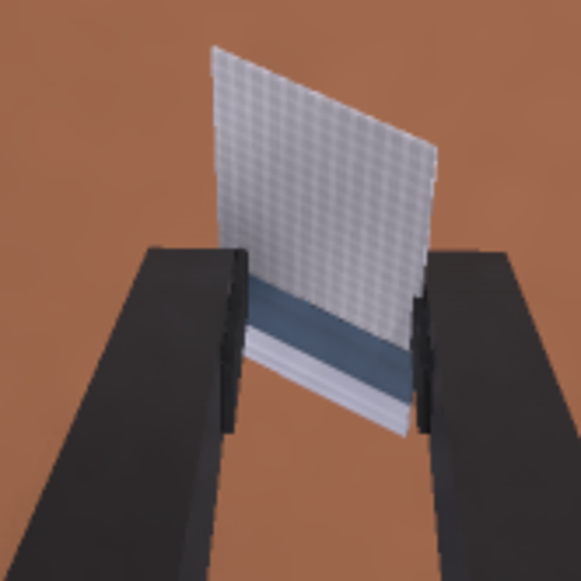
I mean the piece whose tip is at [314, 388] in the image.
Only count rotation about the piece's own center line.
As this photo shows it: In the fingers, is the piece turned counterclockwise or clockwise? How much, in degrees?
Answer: clockwise, 31 degrees
